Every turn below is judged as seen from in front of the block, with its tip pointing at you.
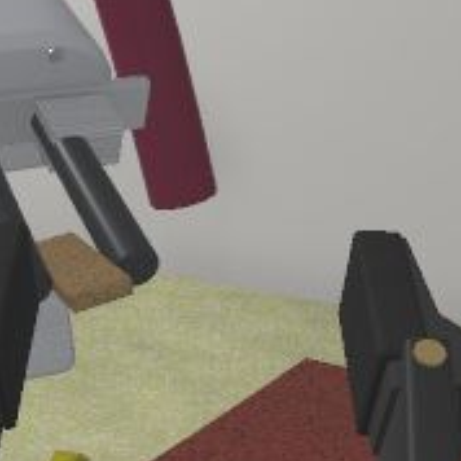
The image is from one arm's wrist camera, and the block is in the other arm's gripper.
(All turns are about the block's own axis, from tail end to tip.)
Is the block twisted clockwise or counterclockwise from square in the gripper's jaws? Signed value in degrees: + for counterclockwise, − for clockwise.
7
